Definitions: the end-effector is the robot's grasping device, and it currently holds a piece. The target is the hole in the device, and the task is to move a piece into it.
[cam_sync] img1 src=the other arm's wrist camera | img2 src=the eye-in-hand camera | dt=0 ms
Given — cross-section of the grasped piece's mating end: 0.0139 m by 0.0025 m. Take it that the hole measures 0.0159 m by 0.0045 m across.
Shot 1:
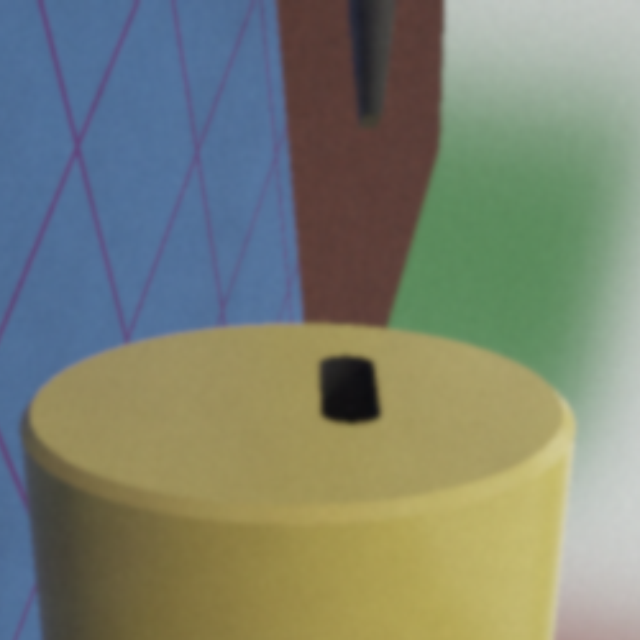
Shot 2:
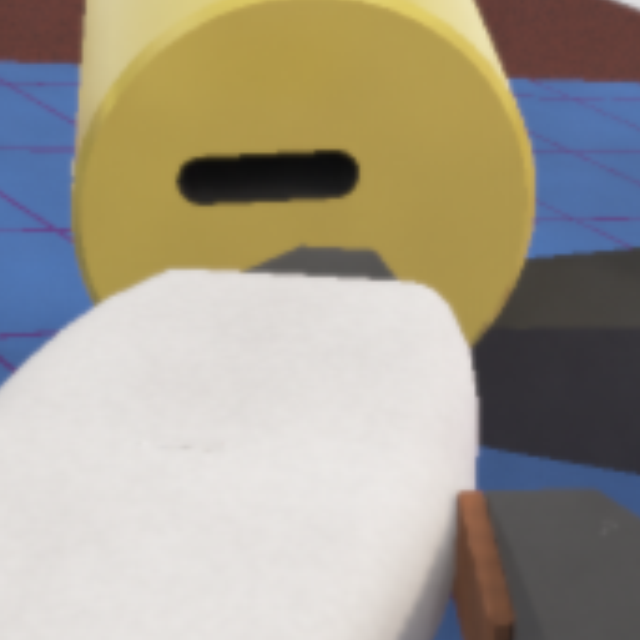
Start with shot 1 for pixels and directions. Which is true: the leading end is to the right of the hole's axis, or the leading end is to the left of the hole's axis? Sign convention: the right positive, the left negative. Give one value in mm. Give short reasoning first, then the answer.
Leading end at [370, 121], hole at [348, 387]
Gap along the axis ≈ 19.5 mm
Pushed straight in, it lands at [363, 408]
Its miss has a component of 15.0 px to the right
Scale that way ≈ 13.48 px/mm
Offset = 15.0 / 13.48 = 1.1 mm
=> 1.1
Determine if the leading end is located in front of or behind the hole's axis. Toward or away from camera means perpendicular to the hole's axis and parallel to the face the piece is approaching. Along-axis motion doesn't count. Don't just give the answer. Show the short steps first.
Shot 1: leading end at [370, 121], hole at [348, 387]
Shot 2: leading end at [336, 254], hole at [268, 177]
Let g be the gap along the axis, d the offset away from shot 1's camera, and s the offset to the right in shot 1
s ≈ 1.1 mm
In shot 1 it looks 17.0 mm out along the axis: 0.95 g + 0.32 d = 17.0
In shot 2 it looks 4.6 mm across the axis (right is positive): -0.99 d + 0.14 s = 4.6
Solving: g = 19.4 mm, d = -4.5 mm
=> in front
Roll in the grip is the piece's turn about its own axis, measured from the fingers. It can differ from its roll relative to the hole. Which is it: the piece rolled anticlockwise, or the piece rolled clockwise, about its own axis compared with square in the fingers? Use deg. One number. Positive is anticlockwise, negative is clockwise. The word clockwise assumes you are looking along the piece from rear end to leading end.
3
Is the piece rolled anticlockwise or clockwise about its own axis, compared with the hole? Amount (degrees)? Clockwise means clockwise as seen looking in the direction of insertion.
1 degree anticlockwise
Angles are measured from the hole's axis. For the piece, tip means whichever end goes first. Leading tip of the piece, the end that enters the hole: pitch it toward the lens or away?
Away
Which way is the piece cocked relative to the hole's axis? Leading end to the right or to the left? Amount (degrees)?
1 degree right
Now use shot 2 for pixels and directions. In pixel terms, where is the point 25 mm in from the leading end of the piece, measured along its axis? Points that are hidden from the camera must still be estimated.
[261, 397]
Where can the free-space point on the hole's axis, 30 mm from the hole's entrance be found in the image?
[286, 325]
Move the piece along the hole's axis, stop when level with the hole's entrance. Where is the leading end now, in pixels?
[320, 164]
